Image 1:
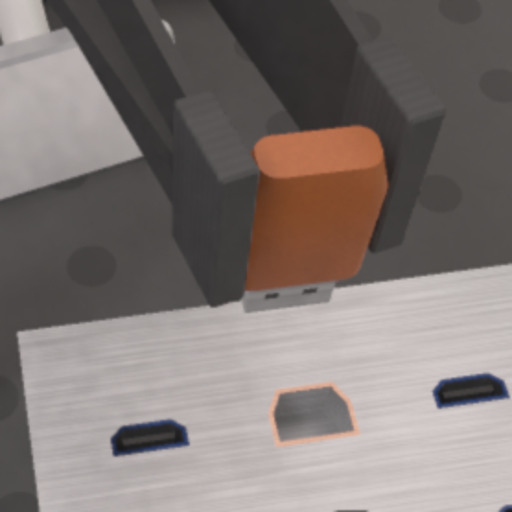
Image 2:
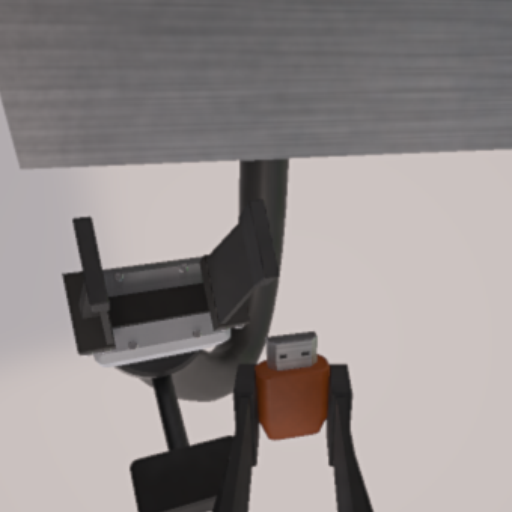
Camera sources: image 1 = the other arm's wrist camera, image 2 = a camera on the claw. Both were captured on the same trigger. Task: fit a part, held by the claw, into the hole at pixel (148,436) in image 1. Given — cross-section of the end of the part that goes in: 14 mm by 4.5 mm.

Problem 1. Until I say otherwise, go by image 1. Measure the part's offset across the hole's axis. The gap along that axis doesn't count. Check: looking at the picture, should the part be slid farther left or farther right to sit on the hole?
Farther left
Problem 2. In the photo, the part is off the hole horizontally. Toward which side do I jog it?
The left side
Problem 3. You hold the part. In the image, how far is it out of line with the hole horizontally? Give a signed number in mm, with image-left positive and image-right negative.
-22.2 mm
